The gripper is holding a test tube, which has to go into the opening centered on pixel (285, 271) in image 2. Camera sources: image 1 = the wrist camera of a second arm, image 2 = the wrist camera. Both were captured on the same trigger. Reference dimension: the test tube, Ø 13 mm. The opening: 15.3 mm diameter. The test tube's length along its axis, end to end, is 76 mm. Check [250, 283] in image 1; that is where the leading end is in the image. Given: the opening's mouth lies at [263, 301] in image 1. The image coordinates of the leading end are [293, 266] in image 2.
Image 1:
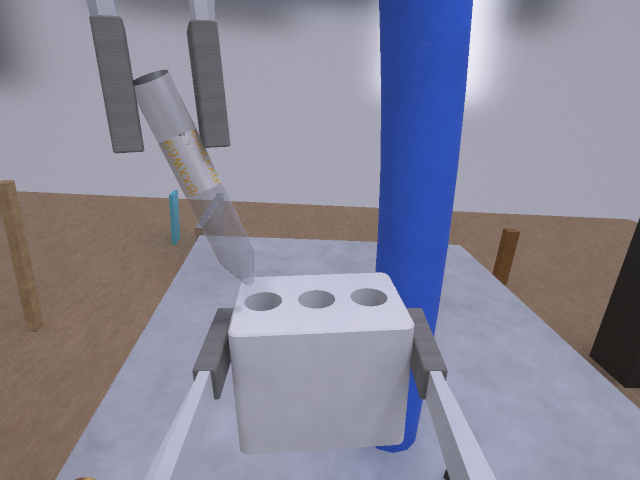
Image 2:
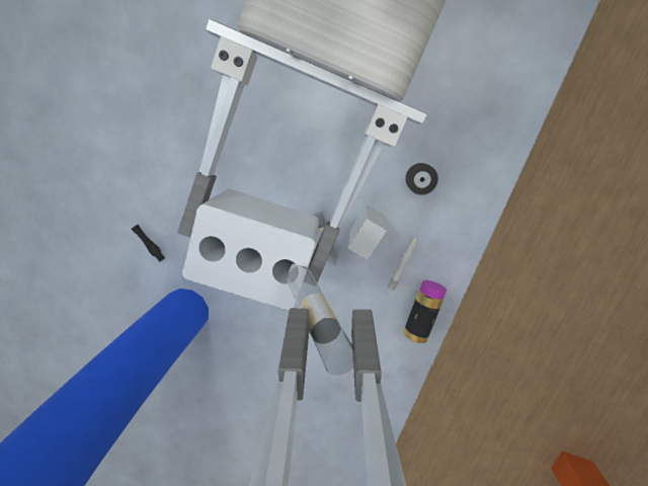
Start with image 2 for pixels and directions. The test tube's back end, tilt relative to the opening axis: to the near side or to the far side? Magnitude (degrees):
far side, 3°
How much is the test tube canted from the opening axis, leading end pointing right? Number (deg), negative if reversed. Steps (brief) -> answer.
Leading end at [293, 266]
50 mm back along its center line: [321, 320]
If it were straight, that would be at [282, 307]
The difference has a component of 41.9 px right
At about 2.35 px/mm, that's 41.9 / 2.35 = 17.8 mm
Its back end leans asin(17.8 / 50) = 21° that way, so its leading end points left
So: -21
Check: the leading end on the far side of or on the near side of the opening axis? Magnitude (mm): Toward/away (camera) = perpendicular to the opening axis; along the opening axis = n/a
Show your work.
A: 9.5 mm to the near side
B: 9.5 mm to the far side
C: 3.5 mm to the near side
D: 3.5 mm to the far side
Image 2: leading end at [293, 266], opening at [285, 271]
Image 1: leading end at [250, 283], opening at [263, 301]
Let g be the gap along the axis, d the offset away from image 2's camera, and s the offset to the right in image 2
s ≈ 3.6 mm
In image 2 it looks -4.0 mm out along the axis: 0.37 g + 0.93 d - 0.02 s = -4.0
In image 1 it looks 7.0 mm out along the axis: 0.87 g + 0.49 d + 0.04 s = 7.0
Solving: g = 13.2 mm, d = -9.5 mm
So: A
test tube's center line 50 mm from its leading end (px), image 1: [187, 156]
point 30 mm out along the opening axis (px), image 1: [259, 231]
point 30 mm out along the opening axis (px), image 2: [278, 292]
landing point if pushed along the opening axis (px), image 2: [296, 258]
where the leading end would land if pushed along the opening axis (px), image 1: [252, 313]
